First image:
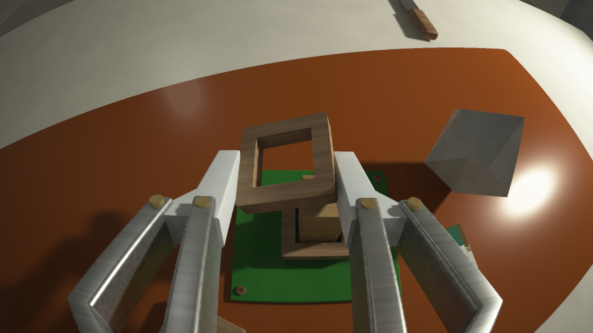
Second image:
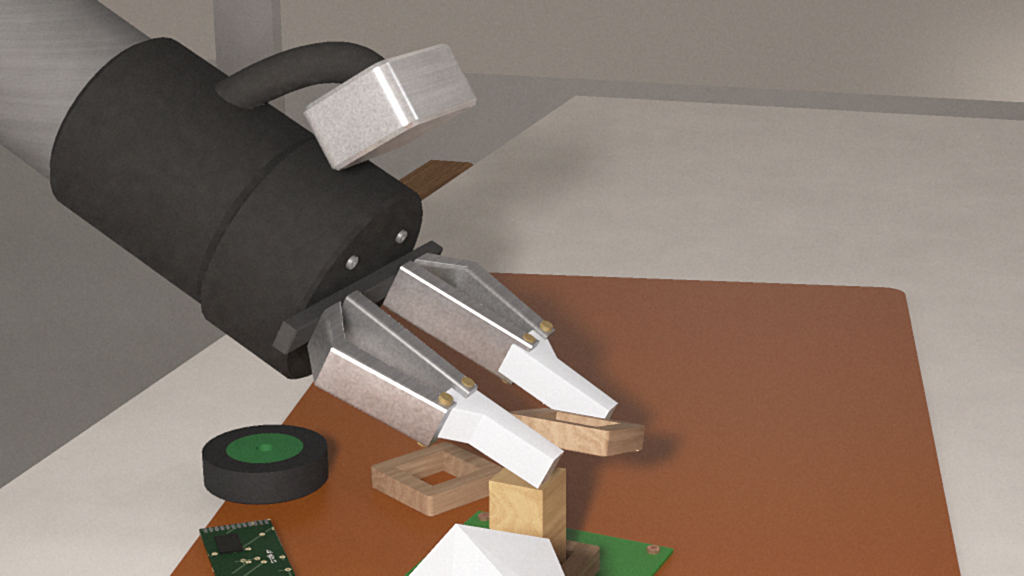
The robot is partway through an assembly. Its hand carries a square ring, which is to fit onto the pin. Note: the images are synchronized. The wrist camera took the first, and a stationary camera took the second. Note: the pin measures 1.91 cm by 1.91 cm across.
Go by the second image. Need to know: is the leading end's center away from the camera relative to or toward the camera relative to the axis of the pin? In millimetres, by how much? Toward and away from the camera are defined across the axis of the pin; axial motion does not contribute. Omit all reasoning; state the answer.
10 mm away

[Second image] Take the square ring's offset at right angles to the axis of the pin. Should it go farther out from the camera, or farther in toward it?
Farther in toward the camera, 10 mm.

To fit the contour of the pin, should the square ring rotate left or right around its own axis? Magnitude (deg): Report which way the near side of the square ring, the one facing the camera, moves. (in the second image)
1° left

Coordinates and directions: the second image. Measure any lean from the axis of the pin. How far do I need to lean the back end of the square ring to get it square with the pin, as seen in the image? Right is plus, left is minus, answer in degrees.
-8°

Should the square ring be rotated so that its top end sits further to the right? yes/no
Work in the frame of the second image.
no

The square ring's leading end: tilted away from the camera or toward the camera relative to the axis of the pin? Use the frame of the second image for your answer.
Toward

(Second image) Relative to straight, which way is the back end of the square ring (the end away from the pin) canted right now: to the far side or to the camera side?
Far side
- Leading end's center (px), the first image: [289, 167]
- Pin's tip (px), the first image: [326, 195]
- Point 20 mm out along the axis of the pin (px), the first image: [333, 170]
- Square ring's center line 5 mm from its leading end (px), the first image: [285, 160]
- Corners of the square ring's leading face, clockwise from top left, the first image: [250, 139], [330, 124], [338, 202], [243, 214]
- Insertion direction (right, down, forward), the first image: [-0.03, 0.52, 0.86]
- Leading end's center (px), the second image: [572, 443]
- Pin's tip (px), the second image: [527, 474]
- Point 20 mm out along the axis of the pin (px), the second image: [527, 417]
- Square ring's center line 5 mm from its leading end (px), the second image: [574, 429]
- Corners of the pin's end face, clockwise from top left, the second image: [489, 480], [514, 459], [566, 468], [542, 490]
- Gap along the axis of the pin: 7 mm
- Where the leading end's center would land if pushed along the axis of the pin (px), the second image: [572, 462]
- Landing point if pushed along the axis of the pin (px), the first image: [288, 175]
